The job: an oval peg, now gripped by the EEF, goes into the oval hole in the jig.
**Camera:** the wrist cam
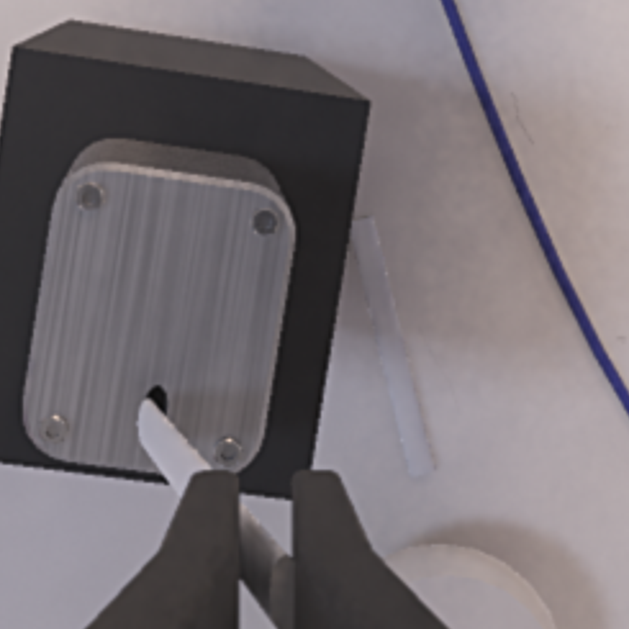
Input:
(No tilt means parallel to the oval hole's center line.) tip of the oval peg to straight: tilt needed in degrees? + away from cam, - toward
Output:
-9°
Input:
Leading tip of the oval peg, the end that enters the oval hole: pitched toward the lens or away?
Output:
Away
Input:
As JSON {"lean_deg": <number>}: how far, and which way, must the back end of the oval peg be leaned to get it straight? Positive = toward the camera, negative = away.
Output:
{"lean_deg": -9}
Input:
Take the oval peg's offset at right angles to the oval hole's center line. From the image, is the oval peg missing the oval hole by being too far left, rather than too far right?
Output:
Yes
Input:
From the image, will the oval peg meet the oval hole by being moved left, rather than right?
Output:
No
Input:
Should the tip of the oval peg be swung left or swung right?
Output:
It should be swung right.
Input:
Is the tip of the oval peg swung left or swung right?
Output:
It's swung left.
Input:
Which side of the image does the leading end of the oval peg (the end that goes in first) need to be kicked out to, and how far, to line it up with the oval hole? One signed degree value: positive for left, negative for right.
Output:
-11°
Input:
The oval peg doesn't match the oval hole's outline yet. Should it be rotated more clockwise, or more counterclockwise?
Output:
It should be rotated more clockwise.
